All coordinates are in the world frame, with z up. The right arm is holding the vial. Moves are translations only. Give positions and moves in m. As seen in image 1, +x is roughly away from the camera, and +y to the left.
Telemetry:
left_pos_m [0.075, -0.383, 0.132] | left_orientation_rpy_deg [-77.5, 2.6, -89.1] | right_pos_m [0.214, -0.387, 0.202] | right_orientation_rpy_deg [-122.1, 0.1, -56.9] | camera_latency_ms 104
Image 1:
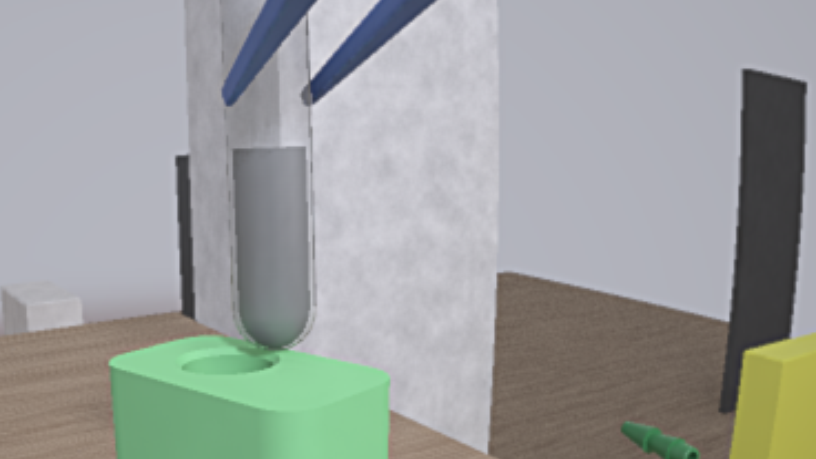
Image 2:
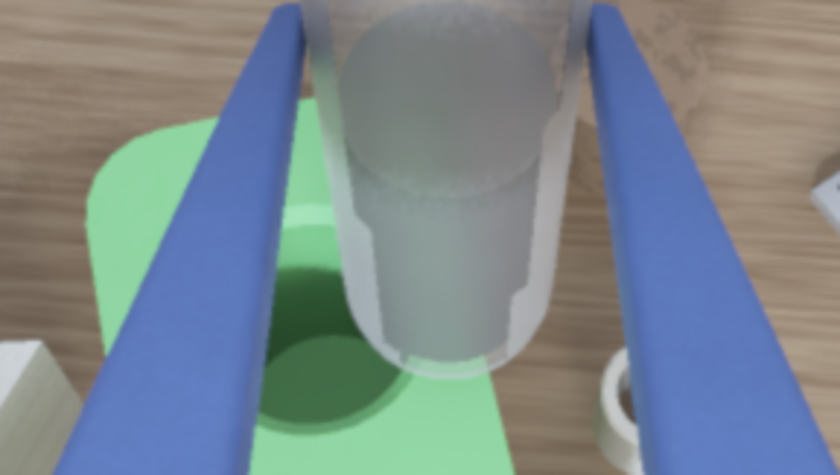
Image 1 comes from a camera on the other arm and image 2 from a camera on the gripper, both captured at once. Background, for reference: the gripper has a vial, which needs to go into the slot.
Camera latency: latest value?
104 ms
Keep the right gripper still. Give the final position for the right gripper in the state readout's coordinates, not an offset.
[0.214, -0.387, 0.202]
